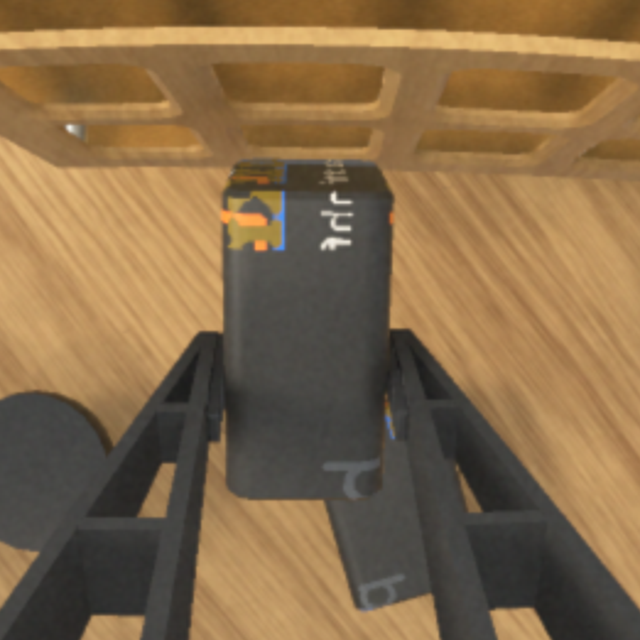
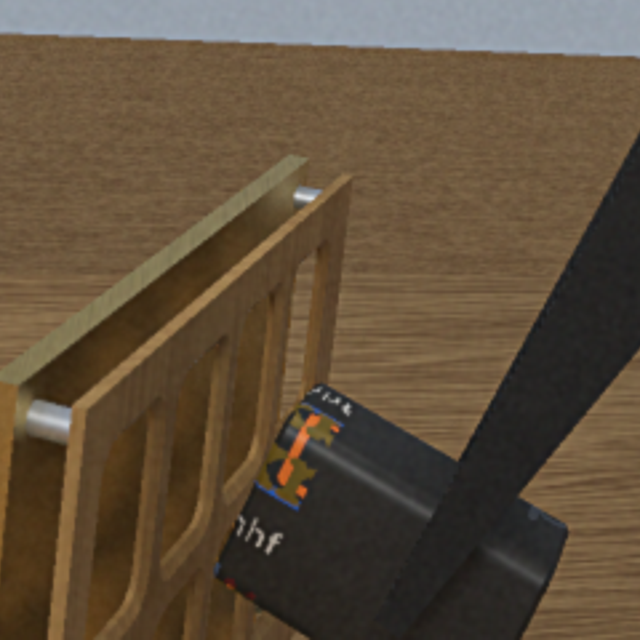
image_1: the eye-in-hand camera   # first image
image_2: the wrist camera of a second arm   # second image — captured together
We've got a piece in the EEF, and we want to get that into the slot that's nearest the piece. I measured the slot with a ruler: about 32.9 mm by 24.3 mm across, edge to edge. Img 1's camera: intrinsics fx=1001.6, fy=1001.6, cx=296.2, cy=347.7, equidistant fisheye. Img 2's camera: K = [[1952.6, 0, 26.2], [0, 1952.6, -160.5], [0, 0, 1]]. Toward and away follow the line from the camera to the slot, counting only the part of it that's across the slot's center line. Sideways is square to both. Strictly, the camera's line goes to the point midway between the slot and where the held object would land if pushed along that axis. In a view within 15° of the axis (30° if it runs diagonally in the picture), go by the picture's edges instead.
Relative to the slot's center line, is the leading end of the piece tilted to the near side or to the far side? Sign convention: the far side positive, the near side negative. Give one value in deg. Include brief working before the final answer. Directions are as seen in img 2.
If it were straight, the piece would be seen about 77° from end-on
It's seen about 85° from end-on
Its rear end leans 85 - 77 = 8° to the far side, so its leading end points to the near side
Answer: -8

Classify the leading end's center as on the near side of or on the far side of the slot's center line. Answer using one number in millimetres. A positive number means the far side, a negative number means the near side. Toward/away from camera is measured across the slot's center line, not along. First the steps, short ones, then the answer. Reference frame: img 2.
Img 2: leading end at [265, 476], slot at [196, 455]
Img 1: leading end at [307, 173], slot at [299, 94]
Let g be the gap along the axis, d the offset away from img 2's camera, and s the offset downward in img 2
s ≈ 0.4 mm
In img 2 it looks 11.8 mm out along the axis: 0.97 g + 0.25 d = 11.8
In img 1 it looks 1.4 mm across the axis (right is positive): 0.93 d - 0.37 s = 1.4
Solving: g = 11.7 mm, d = 1.7 mm
Answer: 1.7

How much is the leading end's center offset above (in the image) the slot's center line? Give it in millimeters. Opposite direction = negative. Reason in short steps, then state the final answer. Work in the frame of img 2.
Leading end at [265, 476], slot at [196, 455]
Gap along the axis ≈ 11.7 mm
Pushed straight in, it lands at [198, 458]
Its miss has a component of 2.7 px toward the bottom of the picture
Scale that way ≈ 6.21 px/mm
Offset = 2.7 / 6.21 = 0.4 mm
Answer: -0.4

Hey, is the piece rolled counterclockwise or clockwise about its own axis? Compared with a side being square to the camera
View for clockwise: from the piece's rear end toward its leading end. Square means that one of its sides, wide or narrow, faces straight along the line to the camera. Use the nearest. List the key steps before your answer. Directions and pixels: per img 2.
Across its leading end, its midline runs from [228, 553] to [302, 398]
Square to the camera, that would run from [220, 560] to [309, 394]
So it's rolled about 24° counterclockwise
Answer: Counterclockwise

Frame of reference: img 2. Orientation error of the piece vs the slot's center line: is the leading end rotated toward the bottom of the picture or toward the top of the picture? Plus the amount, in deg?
Up, 16°

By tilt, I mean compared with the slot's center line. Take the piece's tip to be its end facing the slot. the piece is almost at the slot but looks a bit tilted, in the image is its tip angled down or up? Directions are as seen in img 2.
its tip is angled up.
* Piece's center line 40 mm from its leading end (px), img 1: [304, 424]
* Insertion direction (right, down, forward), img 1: [0.02, -1.00, -0.03]
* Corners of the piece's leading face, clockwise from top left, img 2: [319, 380], [246, 530], [209, 577], [285, 418]
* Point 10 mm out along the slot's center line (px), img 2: [253, 470]
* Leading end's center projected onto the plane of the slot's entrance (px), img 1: [309, 96]
